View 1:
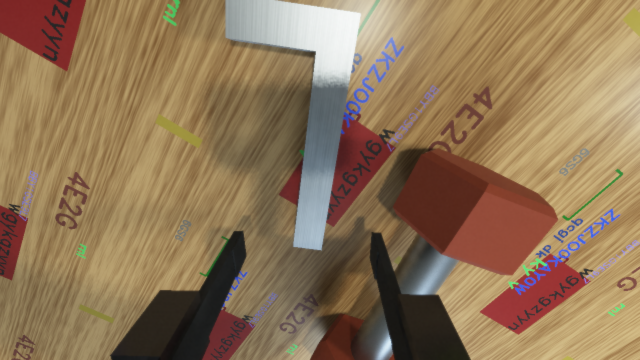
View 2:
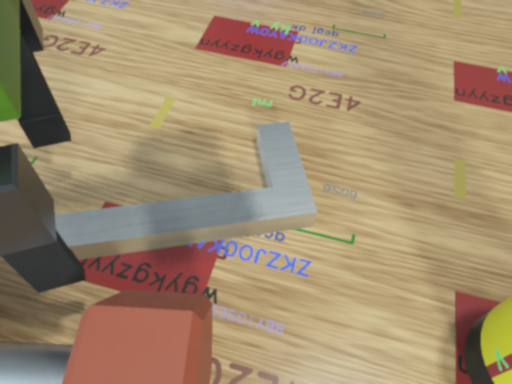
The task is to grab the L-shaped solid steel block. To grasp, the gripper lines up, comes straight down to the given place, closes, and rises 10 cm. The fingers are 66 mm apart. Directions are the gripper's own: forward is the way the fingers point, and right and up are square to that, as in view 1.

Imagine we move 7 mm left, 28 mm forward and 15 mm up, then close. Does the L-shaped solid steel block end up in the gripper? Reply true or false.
true
